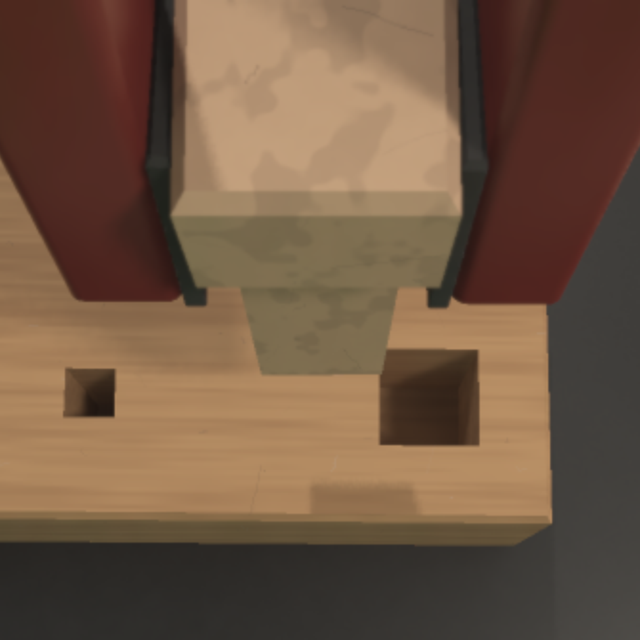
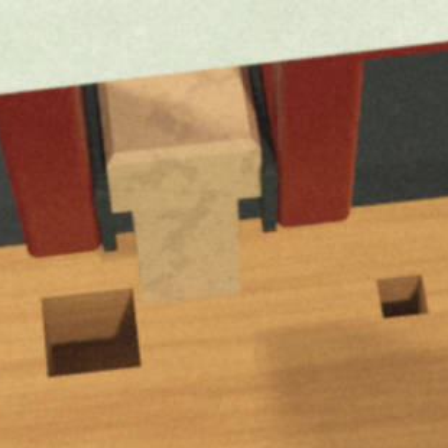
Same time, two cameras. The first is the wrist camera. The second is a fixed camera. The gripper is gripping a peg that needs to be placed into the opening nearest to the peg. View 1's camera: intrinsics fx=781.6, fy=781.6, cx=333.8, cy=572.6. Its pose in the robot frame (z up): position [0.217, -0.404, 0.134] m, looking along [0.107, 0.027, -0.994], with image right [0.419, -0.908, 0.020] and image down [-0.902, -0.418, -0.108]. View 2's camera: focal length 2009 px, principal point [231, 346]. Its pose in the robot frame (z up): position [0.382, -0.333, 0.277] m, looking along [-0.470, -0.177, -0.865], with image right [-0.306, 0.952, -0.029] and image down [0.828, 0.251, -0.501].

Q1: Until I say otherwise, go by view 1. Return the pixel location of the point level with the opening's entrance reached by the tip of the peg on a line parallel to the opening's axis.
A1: [320, 380]

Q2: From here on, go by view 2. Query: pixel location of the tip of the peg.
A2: [186, 259]

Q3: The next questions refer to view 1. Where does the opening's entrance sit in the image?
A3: [429, 397]

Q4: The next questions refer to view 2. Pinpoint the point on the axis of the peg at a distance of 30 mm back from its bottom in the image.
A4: [177, 120]

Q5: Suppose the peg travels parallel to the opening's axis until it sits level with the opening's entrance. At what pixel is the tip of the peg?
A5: [192, 332]

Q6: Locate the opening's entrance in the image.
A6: [90, 332]

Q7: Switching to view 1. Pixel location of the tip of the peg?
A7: [321, 316]

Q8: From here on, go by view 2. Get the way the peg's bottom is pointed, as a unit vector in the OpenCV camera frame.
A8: [0.02, 0.51, 0.86]

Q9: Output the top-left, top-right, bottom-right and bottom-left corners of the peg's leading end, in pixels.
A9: [133, 224], [228, 214], [240, 293], [143, 305]

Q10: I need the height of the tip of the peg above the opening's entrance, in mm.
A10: 19 mm

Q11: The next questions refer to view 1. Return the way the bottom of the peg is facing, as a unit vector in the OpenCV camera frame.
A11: [-0.01, 0.10, 1.00]

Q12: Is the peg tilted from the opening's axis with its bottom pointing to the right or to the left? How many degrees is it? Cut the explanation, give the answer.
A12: Right, 1 degree

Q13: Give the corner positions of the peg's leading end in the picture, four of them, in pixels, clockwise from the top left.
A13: [262, 259], [380, 259], [381, 374], [261, 374]

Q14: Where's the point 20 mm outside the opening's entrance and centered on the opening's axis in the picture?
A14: [456, 333]

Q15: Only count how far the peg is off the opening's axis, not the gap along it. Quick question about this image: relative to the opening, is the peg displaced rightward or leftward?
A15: It's displaced leftward.

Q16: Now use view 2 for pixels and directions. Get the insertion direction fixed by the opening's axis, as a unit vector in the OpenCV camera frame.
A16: [0.03, 0.50, 0.86]

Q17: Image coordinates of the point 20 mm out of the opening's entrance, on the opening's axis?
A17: [77, 254]

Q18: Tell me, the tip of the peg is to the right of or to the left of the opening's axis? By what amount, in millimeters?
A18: Right, 14 mm

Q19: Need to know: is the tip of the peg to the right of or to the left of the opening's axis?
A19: Right

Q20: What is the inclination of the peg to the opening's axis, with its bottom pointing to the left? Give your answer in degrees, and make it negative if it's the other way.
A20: +1

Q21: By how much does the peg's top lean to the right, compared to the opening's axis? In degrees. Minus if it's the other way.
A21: +1
